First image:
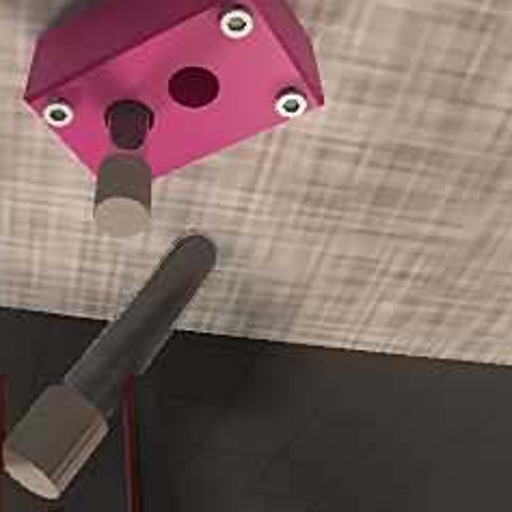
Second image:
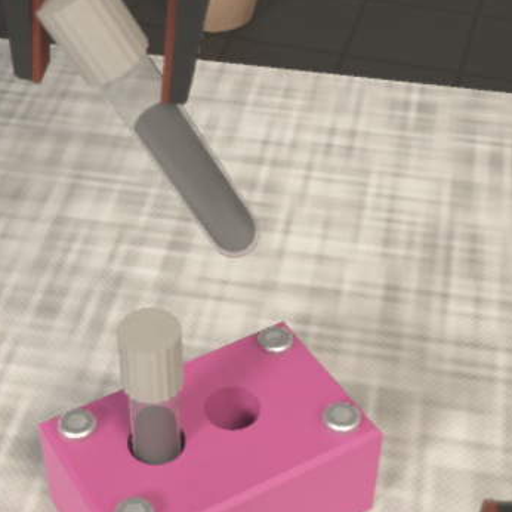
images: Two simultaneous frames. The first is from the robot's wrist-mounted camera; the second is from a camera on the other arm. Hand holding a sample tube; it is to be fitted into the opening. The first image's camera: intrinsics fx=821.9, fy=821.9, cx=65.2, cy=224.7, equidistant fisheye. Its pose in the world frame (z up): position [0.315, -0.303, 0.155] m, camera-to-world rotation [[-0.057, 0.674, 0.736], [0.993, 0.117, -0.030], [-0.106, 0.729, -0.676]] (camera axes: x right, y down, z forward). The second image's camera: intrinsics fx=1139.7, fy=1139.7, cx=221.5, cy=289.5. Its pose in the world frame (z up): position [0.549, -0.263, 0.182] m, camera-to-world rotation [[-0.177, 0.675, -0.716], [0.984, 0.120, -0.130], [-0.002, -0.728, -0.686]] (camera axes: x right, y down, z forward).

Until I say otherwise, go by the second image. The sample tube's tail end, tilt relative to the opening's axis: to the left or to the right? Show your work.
Leading end at (246,249)
30 mm back along its center line: (147,106)
If it were straight, that would be at (249,87)
The difference has a component of 102.2 px to the left
At about 7.07 px/mm, that's 102.2 / 7.07 = 14.5 mm
Its tail end leans asin(14.5 / 30) = 29° that way, so its leading end points to the right
=> Left
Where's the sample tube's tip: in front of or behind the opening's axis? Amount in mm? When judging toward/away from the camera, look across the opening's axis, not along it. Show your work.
The second image: leading end at (246,249), opening at (232,408)
The first image: leading end at (208,238), opening at (193,87)
Let g be the gap along the axis, d the offset away from the second image's camera, and s the offset to the right in the second image
s ≈ 2.1 mm
In the second image it looks 25.0 mm out along the axis: 0.65 g + 0.76 d - 0.01 s = 25.0
In the first image it looks 24.9 mm out along the axis: 0.61 g - 0.8 d + 0.01 s = 24.9
Solving: g = 39.6 mm, d = -0.9 mm
=> 0.9 mm in front
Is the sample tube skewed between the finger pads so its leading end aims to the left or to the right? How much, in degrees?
35° right
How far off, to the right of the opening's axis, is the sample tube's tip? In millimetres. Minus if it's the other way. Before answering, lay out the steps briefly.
Leading end at (246,249), opening at (232,408)
Gap along the axis ≈ 39.6 mm
Pushed straight in, it lands at (243,413)
Its miss has a component of 11.7 px to the right
Scale that way ≈ 5.49 px/mm
Offset = 11.7 / 5.49 = 2.1 mm
=> 2.1
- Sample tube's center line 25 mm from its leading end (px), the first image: (127,344)
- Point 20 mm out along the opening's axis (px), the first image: (194,154)
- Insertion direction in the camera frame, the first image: [0.11, -0.73, 0.68]
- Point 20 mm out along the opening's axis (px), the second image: (232,331)
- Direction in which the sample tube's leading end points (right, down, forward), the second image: [0.48, 0.66, 0.58]
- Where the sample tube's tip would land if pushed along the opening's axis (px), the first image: (204,92)
